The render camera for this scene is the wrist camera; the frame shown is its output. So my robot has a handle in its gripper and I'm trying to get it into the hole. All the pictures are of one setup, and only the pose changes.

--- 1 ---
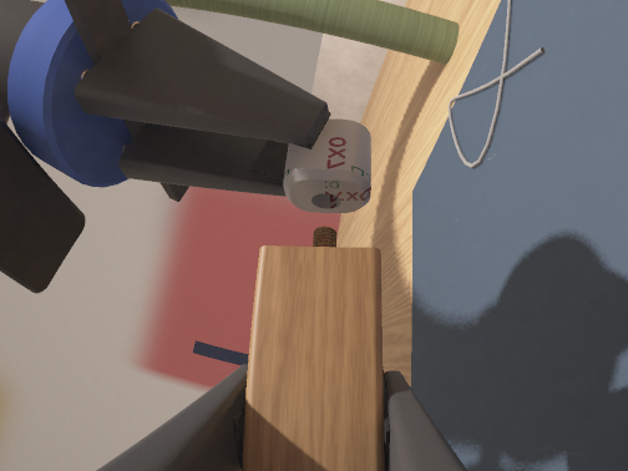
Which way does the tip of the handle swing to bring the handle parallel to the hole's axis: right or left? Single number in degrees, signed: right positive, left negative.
0
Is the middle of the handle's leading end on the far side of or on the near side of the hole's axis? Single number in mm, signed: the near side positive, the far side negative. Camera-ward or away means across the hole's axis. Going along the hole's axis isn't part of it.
-6

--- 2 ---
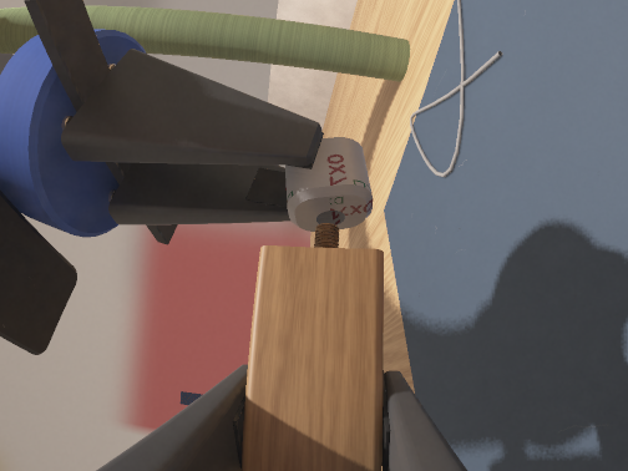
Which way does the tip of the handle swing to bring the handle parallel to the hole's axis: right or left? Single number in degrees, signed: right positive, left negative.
-9
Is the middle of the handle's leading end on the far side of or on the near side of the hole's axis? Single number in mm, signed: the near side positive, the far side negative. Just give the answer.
1

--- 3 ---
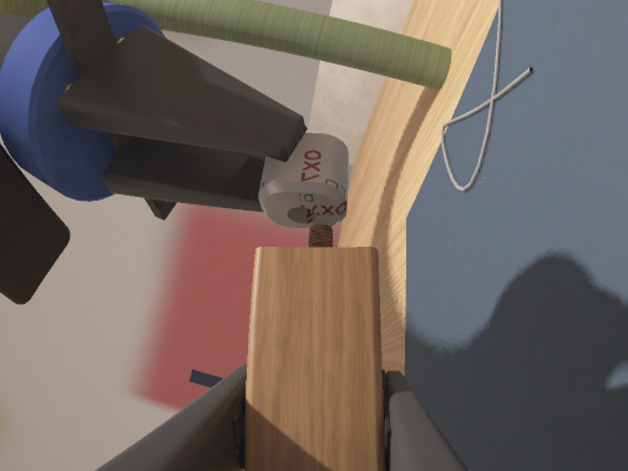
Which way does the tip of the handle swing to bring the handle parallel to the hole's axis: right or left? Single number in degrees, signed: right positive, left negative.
2
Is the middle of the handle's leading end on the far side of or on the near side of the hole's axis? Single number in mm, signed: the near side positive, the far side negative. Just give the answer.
-3

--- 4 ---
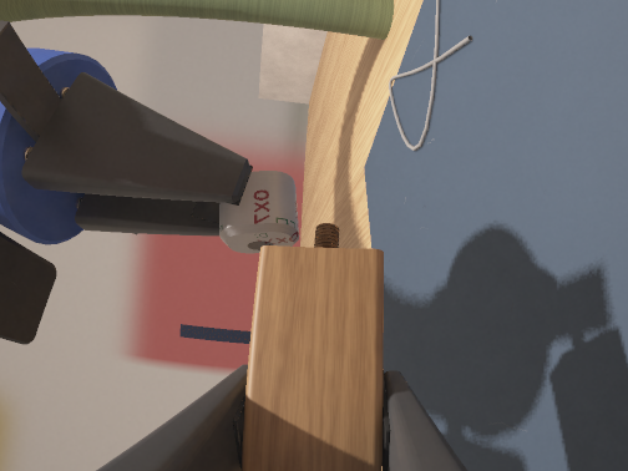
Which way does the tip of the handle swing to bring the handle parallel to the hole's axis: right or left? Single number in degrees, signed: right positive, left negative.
-9
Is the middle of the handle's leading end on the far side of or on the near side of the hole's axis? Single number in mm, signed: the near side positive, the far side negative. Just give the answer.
14

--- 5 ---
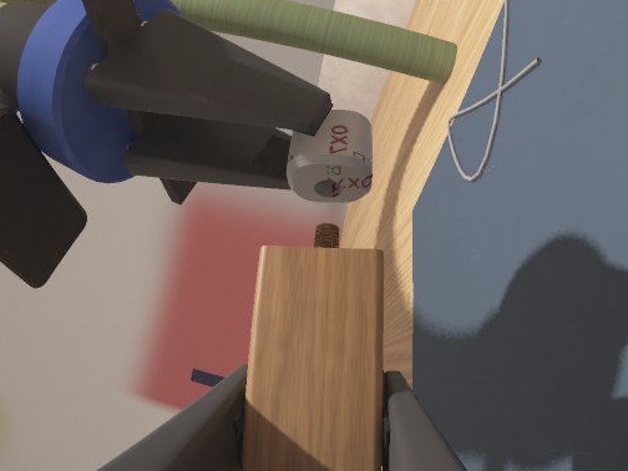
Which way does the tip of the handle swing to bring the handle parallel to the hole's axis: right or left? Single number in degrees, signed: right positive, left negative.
0
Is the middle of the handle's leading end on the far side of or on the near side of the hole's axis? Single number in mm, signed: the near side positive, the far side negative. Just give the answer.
-4

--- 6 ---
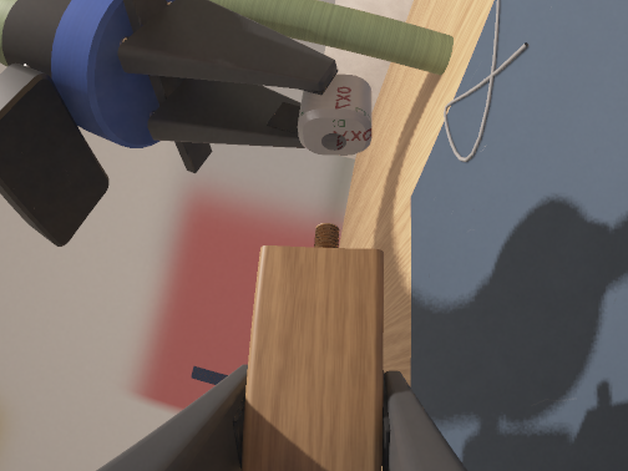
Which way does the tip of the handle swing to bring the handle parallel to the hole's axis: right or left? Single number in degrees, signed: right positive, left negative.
0
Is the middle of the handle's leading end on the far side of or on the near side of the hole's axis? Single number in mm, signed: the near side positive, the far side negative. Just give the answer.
0

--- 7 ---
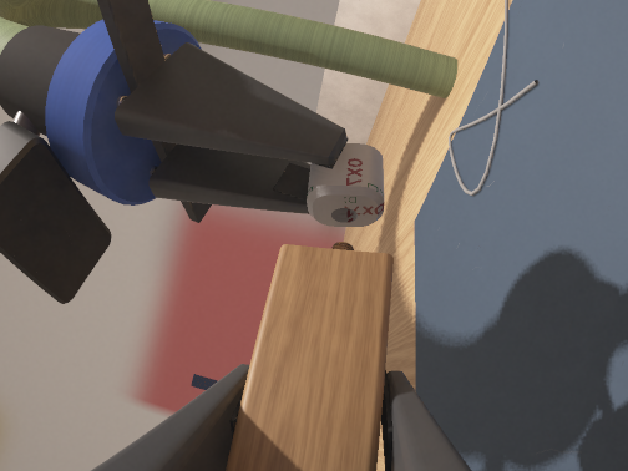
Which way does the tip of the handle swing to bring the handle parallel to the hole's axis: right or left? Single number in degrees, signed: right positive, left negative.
-5
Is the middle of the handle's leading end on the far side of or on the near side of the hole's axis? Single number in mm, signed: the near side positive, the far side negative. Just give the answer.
0

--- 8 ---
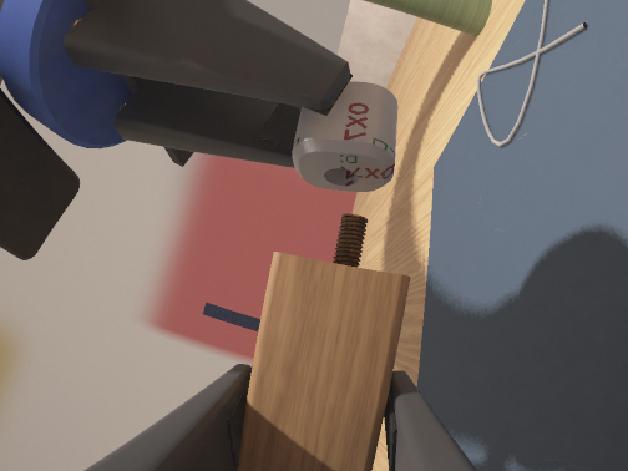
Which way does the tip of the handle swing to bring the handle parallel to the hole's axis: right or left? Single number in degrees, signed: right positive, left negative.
-4
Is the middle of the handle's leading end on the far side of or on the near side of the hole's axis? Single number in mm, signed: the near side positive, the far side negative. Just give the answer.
-7
